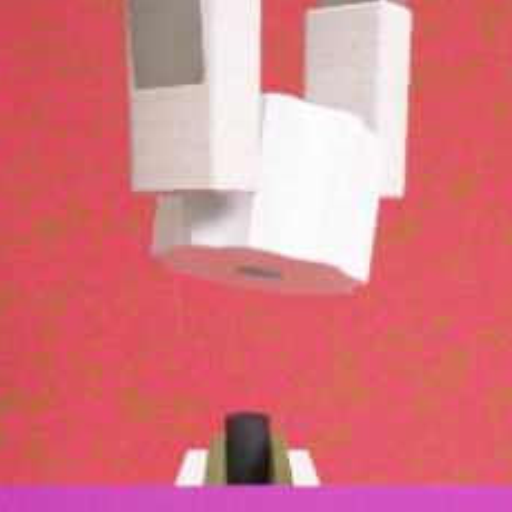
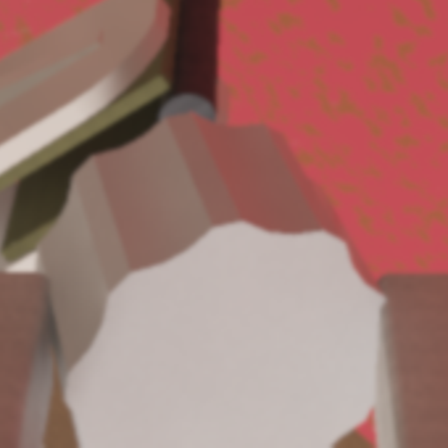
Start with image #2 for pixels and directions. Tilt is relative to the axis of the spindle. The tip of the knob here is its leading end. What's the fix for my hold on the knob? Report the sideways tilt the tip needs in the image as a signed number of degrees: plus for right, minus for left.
16°
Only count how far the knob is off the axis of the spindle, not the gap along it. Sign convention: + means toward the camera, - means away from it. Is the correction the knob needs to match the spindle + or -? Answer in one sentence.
The correction is +.
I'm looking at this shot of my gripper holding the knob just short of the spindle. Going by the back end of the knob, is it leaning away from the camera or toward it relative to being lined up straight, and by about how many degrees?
Toward the camera, 2°
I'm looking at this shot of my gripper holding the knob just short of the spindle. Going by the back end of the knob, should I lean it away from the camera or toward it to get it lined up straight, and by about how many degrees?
Away from the camera, 2°
